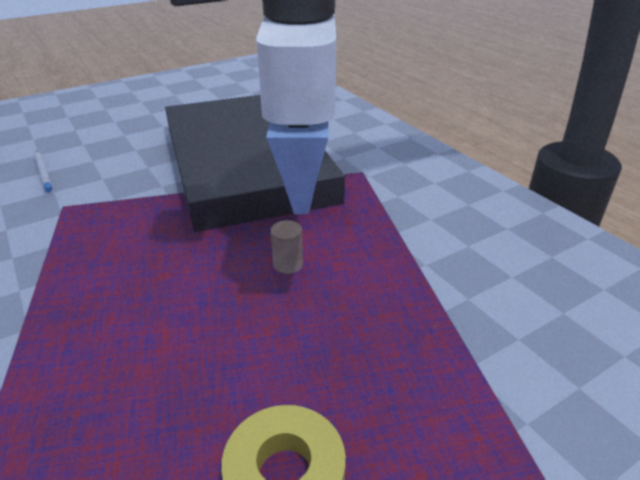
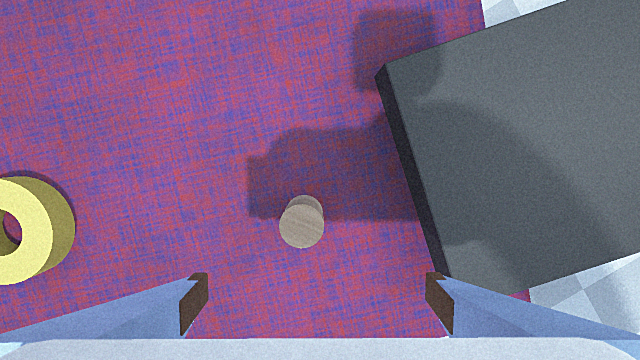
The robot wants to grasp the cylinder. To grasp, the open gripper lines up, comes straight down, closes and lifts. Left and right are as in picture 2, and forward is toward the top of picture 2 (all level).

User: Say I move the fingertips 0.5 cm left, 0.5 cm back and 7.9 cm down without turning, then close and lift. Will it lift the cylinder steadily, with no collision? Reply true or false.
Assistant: false
